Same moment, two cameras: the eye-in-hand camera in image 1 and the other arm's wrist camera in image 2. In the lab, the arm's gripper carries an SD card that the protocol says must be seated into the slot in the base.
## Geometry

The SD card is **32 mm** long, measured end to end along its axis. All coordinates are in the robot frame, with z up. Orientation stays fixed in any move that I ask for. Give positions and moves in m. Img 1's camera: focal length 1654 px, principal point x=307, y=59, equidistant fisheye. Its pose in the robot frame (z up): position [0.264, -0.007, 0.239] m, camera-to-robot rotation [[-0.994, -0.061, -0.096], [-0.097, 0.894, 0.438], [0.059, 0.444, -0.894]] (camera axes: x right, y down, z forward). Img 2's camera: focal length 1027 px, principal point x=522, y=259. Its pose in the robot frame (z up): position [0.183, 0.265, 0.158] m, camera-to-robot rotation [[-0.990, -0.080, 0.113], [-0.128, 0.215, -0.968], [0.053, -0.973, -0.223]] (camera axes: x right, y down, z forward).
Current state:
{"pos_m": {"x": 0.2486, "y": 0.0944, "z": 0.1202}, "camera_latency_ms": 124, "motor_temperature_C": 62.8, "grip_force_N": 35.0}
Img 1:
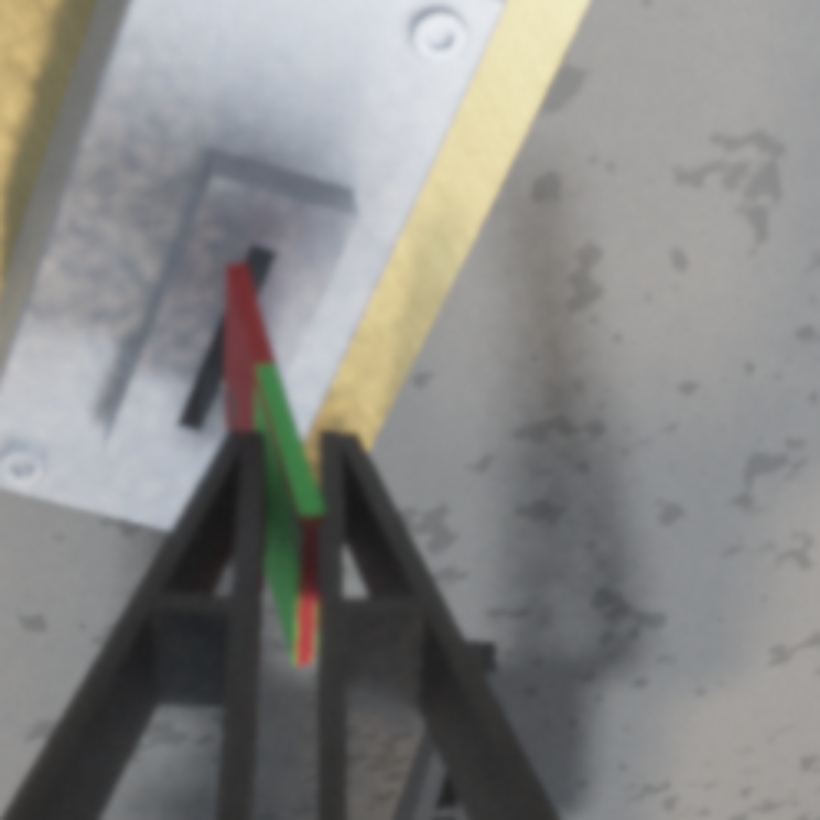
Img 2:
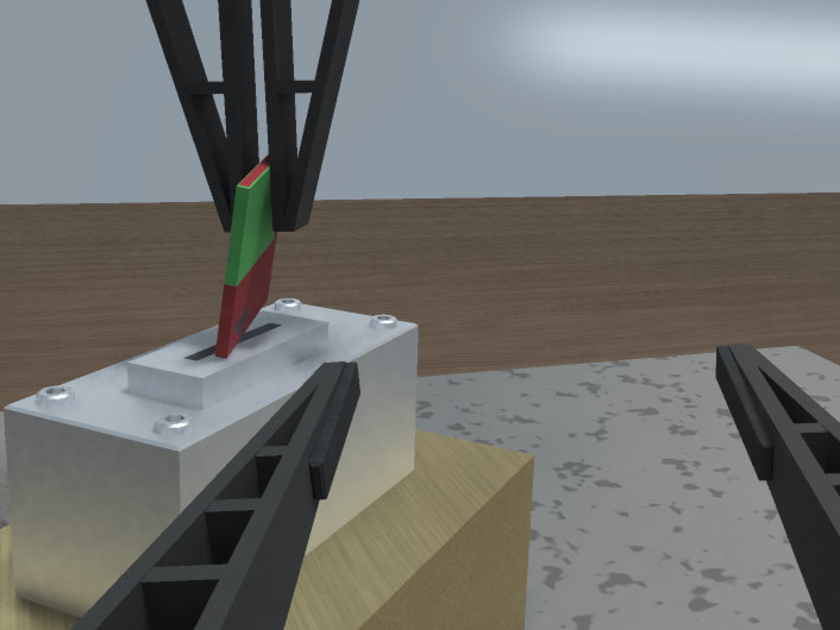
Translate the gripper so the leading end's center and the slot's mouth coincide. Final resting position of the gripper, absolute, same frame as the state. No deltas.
{"x": 0.2494, "y": 0.0956, "z": 0.1179}

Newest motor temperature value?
62.8 C

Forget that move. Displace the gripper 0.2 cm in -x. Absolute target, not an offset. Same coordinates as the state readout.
{"x": 0.2466, "y": 0.0944, "z": 0.1202}
